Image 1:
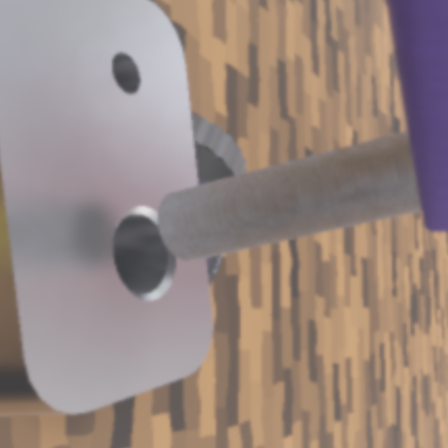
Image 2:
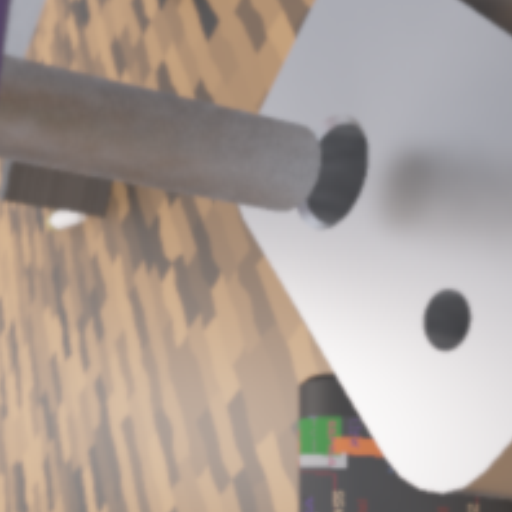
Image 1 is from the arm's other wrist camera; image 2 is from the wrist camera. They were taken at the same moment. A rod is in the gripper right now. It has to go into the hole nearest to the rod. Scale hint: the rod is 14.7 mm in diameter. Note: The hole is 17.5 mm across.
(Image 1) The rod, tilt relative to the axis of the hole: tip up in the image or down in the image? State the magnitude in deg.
6° down
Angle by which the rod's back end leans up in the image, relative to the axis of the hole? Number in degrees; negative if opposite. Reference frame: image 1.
6
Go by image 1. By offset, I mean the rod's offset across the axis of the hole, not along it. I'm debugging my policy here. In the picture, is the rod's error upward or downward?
Upward
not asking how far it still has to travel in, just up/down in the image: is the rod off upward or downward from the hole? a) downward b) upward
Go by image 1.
b
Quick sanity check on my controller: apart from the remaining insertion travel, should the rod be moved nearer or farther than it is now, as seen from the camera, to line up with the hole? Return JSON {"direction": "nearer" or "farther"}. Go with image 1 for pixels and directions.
{"direction": "farther"}
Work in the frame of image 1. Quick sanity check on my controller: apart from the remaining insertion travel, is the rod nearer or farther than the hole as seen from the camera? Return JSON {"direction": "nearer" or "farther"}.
{"direction": "nearer"}
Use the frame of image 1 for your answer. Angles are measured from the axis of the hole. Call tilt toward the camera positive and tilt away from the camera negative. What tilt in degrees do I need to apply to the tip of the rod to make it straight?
+4°
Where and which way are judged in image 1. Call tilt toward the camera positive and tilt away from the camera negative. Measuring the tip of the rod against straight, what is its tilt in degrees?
-4°
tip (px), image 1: (183, 226)
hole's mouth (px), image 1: (146, 253)
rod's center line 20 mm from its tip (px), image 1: (264, 207)
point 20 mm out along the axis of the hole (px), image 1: (229, 245)
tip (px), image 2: (287, 168)
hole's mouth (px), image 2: (329, 172)
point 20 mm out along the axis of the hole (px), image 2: (224, 152)
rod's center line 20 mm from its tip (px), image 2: (185, 146)
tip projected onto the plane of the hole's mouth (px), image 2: (346, 179)
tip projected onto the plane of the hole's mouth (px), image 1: (138, 231)
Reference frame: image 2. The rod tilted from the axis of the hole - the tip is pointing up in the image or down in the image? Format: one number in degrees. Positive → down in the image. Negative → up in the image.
1
